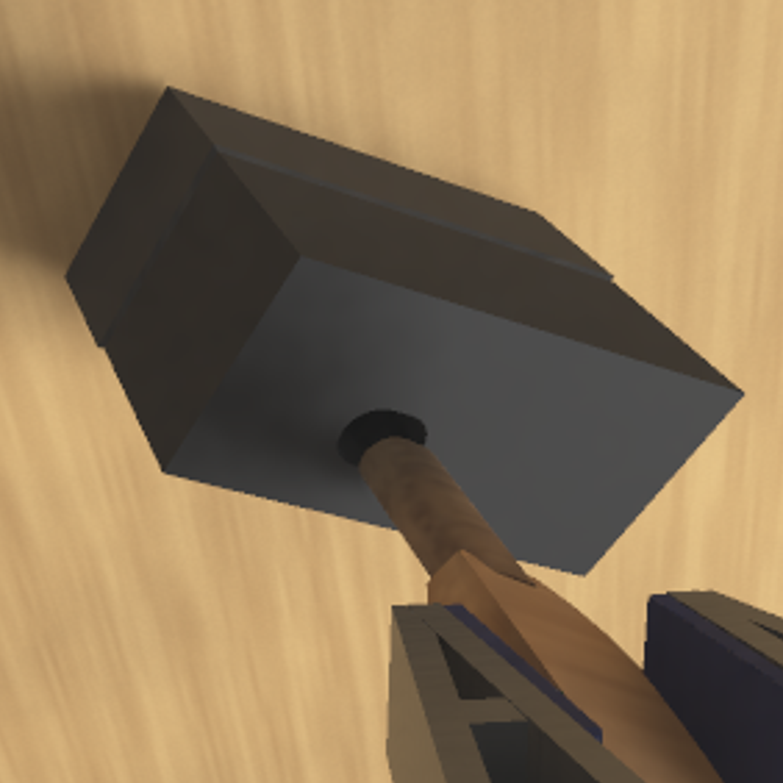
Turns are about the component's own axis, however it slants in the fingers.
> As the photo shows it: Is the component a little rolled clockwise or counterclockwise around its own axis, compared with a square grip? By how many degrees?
28.5 degrees clockwise
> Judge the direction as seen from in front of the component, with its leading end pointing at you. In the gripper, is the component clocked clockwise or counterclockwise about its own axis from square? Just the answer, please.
counterclockwise
